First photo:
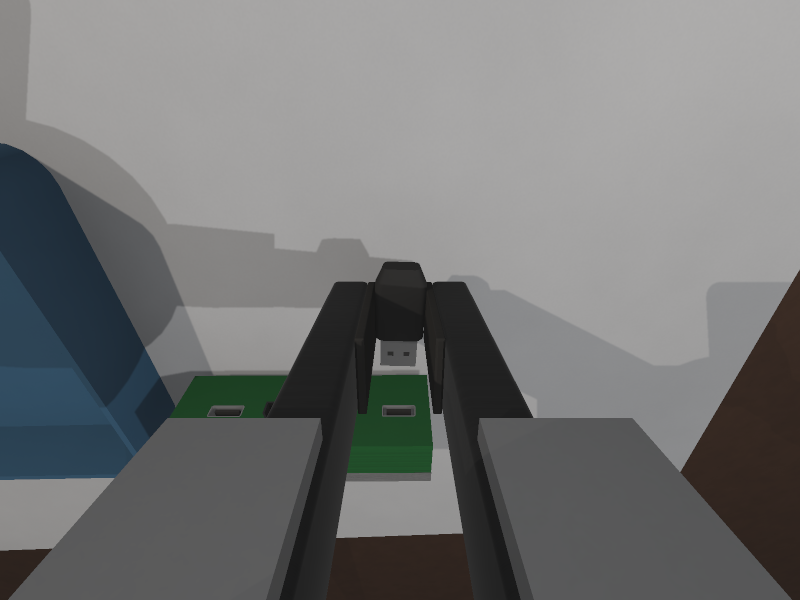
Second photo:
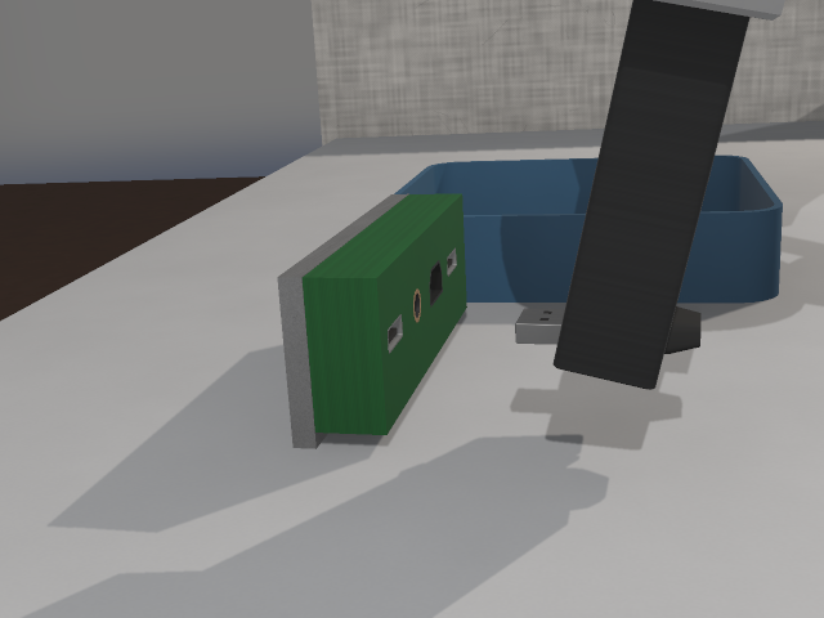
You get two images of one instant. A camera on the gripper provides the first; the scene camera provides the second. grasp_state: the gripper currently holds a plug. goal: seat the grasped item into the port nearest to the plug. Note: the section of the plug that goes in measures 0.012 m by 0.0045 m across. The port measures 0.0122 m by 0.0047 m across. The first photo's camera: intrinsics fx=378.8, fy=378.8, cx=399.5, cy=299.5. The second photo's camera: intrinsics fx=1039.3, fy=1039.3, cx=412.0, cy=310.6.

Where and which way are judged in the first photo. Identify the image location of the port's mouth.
x=398, y=410
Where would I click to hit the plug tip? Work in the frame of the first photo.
x=397, y=361
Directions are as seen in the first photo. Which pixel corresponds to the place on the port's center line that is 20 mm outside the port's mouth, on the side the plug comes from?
x=398, y=373
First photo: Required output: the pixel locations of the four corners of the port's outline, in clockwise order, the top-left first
x=383, y=406, x=414, y=405, x=414, y=415, x=382, y=415
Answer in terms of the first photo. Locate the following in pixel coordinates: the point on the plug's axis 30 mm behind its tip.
x=400, y=287
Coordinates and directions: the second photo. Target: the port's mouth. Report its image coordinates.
x=395, y=333
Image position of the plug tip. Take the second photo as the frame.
x=519, y=325
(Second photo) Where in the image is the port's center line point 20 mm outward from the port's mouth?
x=484, y=334
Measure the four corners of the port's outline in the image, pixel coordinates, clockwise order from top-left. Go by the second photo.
x=400, y=315, x=402, y=335, x=389, y=352, x=387, y=331
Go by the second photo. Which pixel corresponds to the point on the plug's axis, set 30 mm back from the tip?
x=663, y=328
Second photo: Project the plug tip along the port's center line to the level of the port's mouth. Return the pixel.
x=394, y=323
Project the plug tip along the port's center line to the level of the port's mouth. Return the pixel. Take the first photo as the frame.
x=398, y=415
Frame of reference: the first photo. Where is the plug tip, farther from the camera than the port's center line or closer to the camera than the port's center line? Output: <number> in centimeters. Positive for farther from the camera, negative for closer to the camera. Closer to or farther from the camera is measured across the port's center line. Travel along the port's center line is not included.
-0.22
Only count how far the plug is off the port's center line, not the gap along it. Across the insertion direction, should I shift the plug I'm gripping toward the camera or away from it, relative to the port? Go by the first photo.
I should shift it away from the camera.
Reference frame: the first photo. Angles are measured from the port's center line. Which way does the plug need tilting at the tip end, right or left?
Right
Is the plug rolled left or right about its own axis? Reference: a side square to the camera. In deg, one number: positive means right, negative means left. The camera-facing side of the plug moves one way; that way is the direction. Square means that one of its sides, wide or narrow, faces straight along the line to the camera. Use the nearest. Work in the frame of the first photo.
1
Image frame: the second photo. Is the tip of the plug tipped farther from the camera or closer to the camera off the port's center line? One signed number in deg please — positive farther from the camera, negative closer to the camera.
2
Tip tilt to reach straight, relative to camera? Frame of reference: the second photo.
2° toward the camera.
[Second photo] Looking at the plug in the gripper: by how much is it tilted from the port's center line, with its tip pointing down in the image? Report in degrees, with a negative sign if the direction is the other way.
-1
